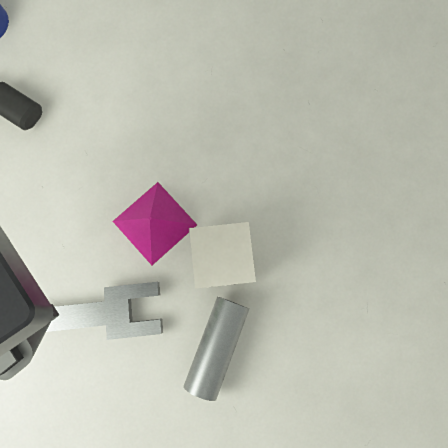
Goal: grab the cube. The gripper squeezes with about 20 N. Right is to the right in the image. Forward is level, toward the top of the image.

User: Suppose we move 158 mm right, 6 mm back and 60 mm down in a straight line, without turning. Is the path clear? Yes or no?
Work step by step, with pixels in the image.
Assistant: Path of the gripper's tip: (27, 274) to (240, 283)
Height above the table: 69 mm to 9 mm
After 123 mm, a finger hits the solid steel rod at (218, 316).
Answer: No
